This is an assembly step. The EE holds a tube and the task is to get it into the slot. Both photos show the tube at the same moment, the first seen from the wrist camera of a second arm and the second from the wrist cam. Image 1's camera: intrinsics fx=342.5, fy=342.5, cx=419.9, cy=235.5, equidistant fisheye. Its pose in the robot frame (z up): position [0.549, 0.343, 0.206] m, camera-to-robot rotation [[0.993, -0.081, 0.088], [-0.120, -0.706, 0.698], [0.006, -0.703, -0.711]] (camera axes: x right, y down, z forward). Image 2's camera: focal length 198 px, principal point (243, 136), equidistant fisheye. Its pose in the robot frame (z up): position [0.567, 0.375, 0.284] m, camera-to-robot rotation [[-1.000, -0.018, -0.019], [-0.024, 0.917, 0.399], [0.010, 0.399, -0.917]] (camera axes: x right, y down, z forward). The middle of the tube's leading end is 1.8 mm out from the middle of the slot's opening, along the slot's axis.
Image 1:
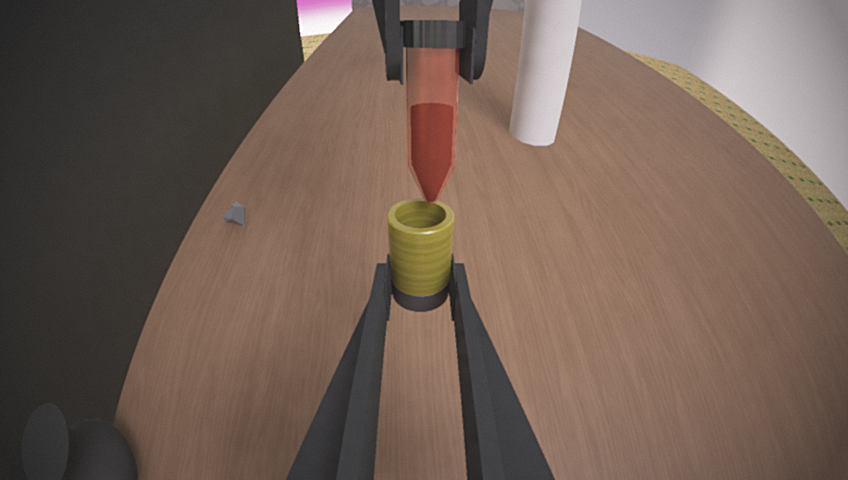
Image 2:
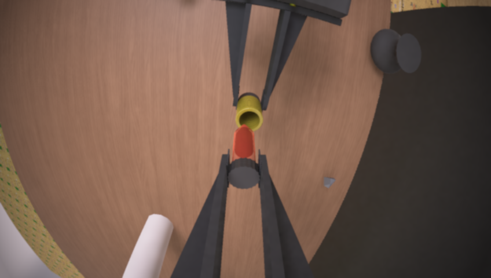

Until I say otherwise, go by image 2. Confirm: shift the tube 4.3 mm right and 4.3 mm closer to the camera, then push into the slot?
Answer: Yes. It's already straight, so go ahead.
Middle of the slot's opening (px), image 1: (420, 213)
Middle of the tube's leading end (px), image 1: (430, 201)
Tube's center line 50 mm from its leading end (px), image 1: (432, 51)
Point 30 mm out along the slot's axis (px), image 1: (420, 126)
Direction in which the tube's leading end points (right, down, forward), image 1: [0.00, 0.82, 0.58]
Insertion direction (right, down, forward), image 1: [0.00, 0.82, 0.58]
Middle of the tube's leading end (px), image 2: (244, 126)
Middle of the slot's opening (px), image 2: (249, 120)
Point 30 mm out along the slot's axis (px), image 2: (250, 141)
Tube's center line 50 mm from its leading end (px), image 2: (243, 167)
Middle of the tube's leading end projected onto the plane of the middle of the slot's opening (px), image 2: (244, 125)
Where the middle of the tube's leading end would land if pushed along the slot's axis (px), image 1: (430, 206)
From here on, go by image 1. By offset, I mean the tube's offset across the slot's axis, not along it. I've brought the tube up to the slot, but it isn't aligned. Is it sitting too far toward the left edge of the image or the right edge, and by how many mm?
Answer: The right edge, 3.5 mm
